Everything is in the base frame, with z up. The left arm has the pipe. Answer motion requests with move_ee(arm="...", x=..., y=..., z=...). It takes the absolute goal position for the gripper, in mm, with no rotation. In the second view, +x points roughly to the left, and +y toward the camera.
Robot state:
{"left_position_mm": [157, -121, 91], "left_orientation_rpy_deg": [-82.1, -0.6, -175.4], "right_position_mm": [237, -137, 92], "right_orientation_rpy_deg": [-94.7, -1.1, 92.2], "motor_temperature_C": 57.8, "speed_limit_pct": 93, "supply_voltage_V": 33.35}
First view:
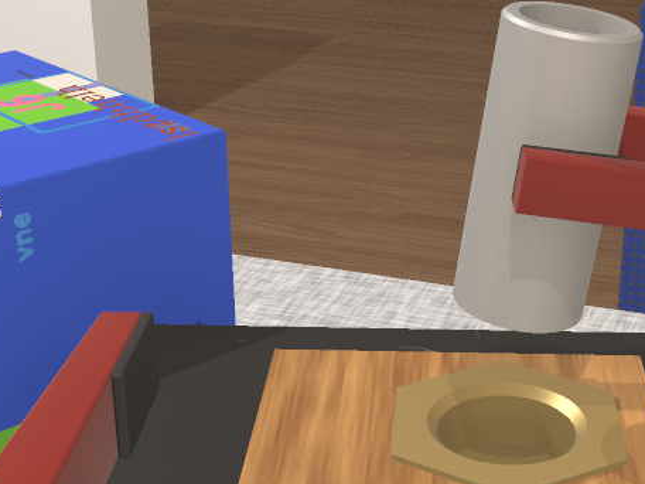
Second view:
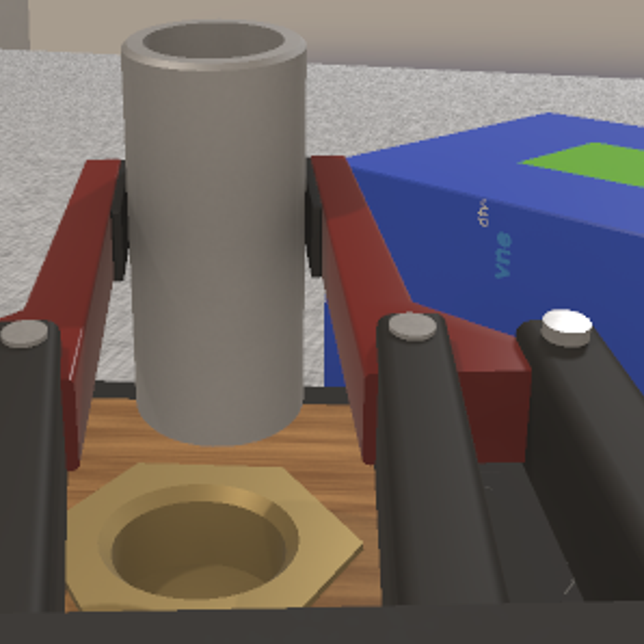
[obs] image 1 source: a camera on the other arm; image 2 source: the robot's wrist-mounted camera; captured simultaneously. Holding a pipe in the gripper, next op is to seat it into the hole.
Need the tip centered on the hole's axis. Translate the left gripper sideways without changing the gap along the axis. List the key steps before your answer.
Now at [157, -121, 91]
Move by [4, -1, 0]
x: 157 + 4 = 161
y: -121 - 1 = -122
z: 91 + 0 = 91
Answer: move_ee(arm="left", x=161, y=-122, z=91)
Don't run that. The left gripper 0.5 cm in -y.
move_ee(arm="left", x=157, y=-126, z=91)
